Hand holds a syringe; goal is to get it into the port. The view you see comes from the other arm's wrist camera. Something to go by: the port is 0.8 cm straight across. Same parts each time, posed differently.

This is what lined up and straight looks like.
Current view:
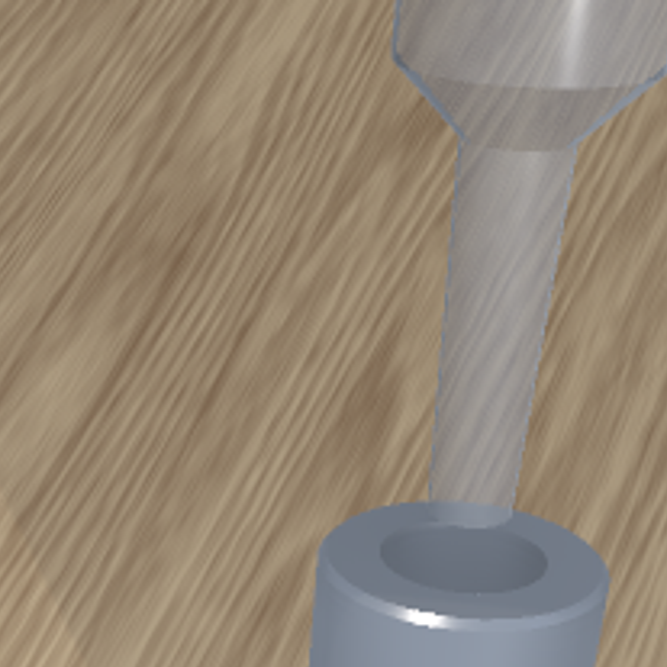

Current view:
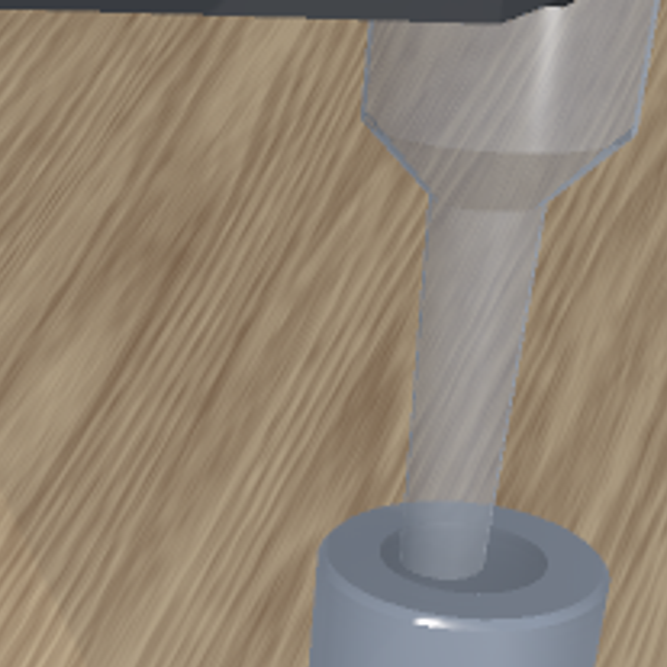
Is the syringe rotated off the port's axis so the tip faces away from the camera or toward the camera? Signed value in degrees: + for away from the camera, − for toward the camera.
0

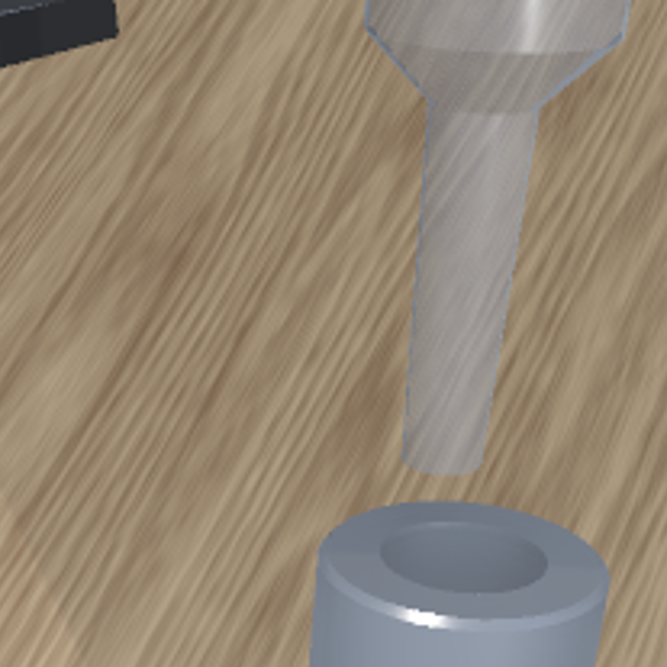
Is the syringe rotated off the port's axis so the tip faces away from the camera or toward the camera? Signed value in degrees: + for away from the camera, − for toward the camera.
0

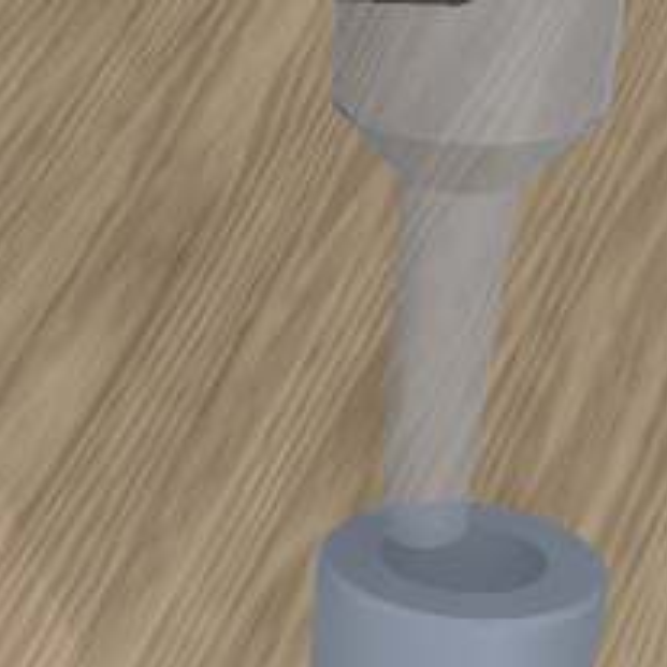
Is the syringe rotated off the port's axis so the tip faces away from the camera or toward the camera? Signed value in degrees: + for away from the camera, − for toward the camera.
5
